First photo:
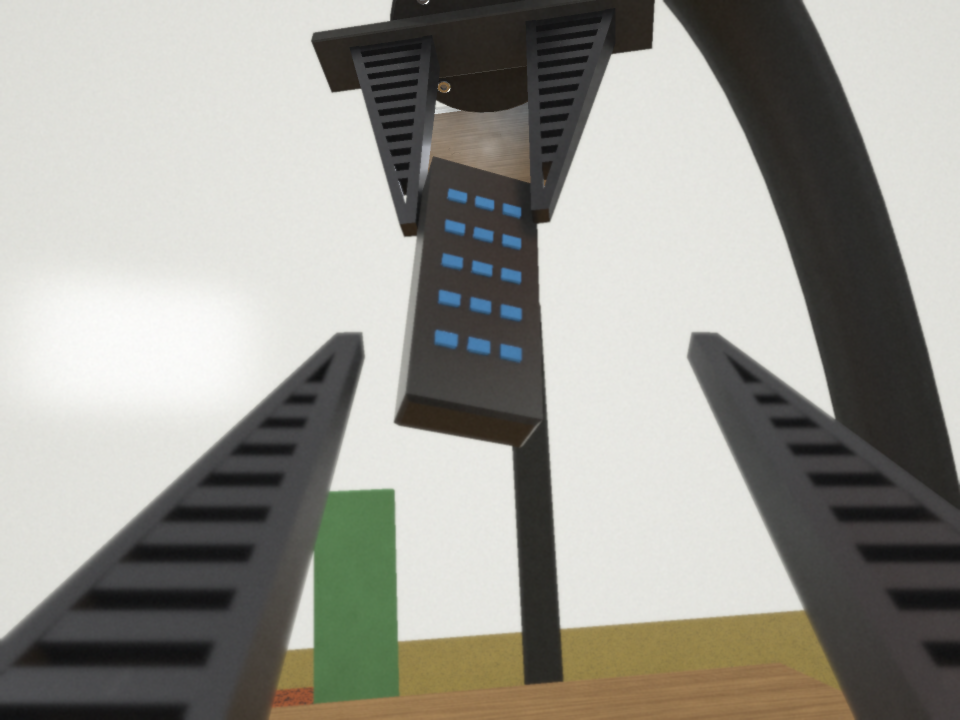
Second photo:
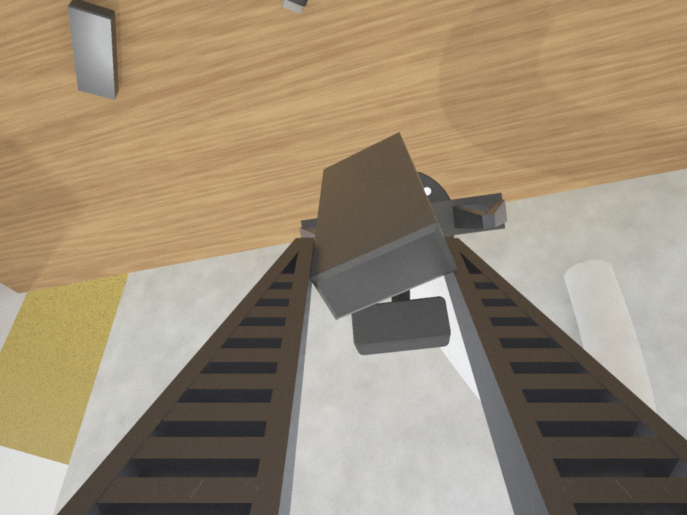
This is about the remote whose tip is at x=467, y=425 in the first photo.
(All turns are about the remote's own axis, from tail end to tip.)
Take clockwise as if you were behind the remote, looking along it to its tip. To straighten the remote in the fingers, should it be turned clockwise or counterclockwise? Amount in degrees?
26.8° clockwise
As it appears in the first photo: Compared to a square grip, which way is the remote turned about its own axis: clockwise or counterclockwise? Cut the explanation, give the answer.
clockwise
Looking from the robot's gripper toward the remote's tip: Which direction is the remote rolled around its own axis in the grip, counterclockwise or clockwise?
counterclockwise
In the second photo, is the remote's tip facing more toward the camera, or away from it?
away
